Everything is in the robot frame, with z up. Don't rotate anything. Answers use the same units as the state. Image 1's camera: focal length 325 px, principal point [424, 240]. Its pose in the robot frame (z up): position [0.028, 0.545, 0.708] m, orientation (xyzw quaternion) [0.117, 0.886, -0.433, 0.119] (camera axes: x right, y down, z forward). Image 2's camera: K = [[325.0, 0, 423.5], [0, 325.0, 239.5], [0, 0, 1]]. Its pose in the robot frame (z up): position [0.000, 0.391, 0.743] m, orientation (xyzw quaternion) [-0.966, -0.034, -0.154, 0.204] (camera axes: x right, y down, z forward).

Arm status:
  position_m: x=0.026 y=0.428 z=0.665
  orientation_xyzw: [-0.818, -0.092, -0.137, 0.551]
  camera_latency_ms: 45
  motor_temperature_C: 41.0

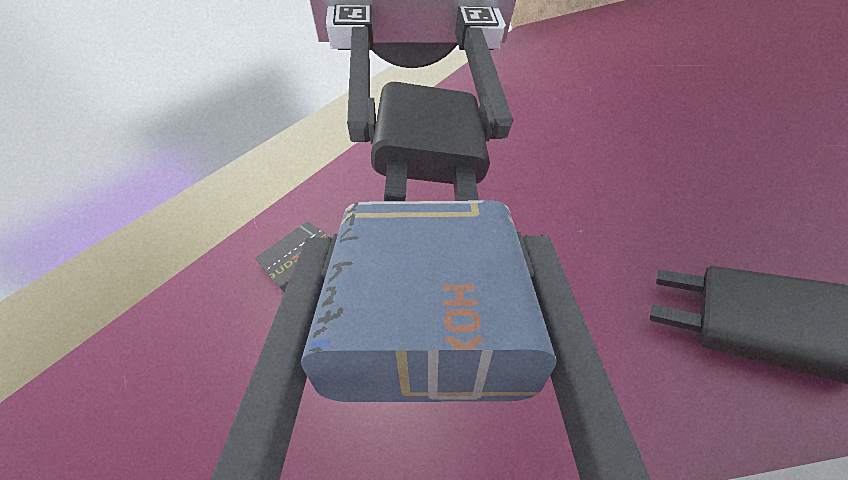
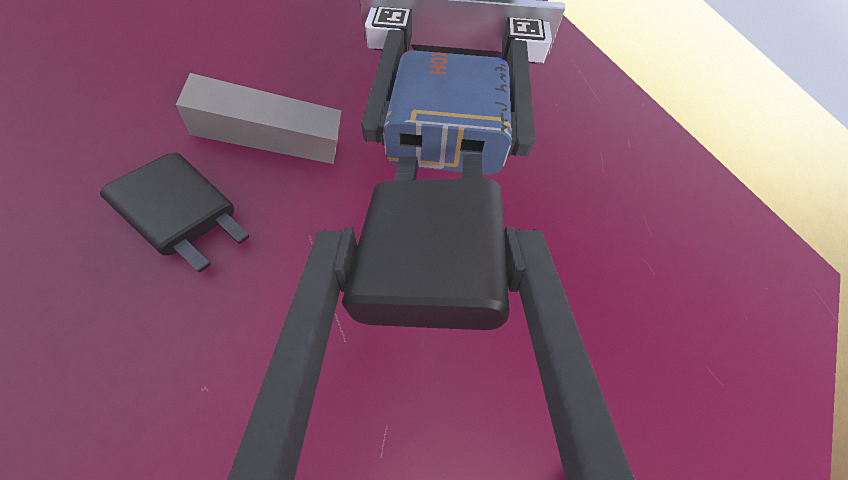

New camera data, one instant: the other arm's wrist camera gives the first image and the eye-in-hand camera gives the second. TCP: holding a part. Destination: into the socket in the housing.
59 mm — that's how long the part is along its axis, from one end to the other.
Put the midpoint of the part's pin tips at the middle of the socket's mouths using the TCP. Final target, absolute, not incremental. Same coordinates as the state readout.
x=0.027 y=0.436 z=0.664
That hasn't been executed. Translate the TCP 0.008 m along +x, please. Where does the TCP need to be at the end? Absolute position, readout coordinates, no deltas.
x=0.034 y=0.428 z=0.665
